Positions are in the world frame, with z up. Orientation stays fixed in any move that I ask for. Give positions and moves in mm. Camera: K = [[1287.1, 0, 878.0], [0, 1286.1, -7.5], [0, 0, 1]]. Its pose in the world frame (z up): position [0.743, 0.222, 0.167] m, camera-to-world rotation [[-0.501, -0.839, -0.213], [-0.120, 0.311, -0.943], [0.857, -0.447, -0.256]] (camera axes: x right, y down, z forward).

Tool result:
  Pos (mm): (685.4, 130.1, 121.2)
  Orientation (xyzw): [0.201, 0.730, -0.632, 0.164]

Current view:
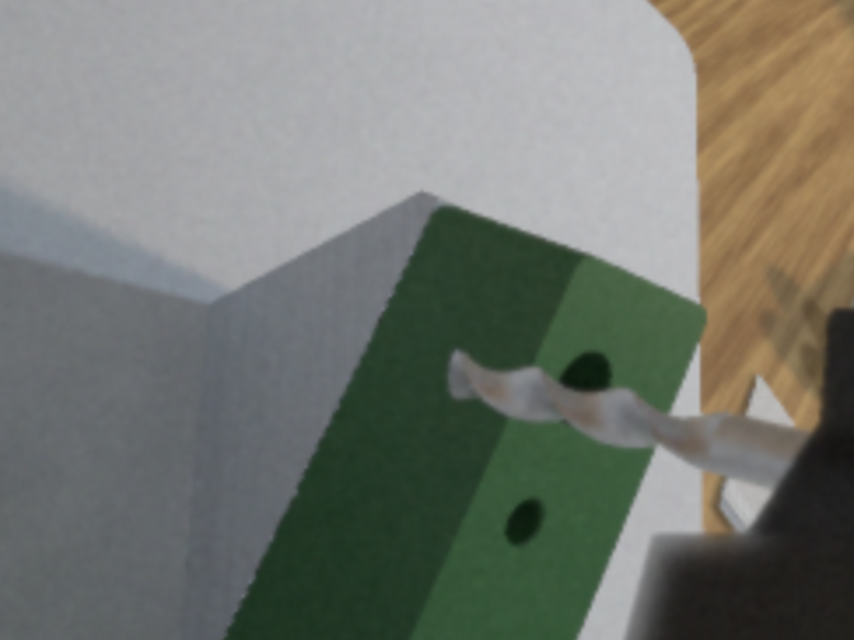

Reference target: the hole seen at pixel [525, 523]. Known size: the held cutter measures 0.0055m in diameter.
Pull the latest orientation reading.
[0.201, 0.730, -0.632, 0.164]
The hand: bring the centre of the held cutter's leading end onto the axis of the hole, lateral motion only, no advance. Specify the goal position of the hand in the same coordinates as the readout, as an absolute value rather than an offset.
(653.2, 119.6, 111.4)
